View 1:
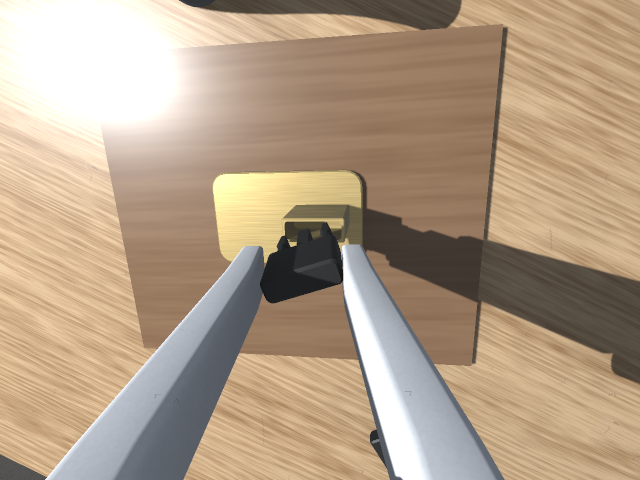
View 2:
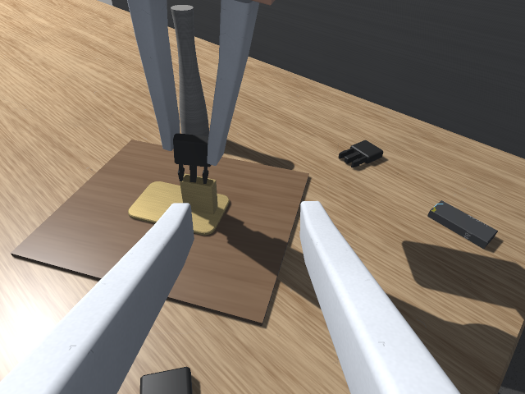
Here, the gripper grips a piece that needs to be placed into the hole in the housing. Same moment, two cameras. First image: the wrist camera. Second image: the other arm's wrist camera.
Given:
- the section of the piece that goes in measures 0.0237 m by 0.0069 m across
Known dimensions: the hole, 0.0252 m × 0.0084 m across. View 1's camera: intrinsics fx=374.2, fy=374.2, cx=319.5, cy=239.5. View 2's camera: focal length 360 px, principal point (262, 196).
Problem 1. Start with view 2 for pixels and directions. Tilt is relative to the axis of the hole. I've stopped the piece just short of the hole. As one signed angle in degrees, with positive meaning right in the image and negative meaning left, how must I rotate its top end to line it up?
-4°

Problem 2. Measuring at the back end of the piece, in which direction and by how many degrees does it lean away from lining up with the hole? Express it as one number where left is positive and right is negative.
-4°

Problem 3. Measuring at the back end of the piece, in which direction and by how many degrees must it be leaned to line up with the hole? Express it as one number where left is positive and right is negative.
+4°

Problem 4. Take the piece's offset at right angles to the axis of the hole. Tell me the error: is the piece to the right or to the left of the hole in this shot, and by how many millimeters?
To the left, 3 millimeters

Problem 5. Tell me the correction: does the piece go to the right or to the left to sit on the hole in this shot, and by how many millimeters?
To the right, 3 millimeters

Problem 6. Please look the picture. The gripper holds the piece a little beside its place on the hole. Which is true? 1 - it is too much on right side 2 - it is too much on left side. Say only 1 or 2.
2

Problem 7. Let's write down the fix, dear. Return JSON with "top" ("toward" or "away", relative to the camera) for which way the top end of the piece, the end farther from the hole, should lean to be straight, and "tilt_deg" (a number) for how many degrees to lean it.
{"top": "away", "tilt_deg": 8}

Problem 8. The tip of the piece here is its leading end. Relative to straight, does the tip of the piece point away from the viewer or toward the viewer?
away

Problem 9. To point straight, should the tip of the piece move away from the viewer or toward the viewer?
toward

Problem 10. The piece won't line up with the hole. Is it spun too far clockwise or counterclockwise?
It's spun 16° too far counterclockwise.

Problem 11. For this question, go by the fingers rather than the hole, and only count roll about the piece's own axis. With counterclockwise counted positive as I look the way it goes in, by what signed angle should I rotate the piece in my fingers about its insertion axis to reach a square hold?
-18°

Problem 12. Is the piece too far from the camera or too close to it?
Too close to the camera, by 1 mm.

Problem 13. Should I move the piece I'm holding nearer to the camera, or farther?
I should move it farther.

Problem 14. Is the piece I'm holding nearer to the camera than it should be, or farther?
It's nearer than it should be.
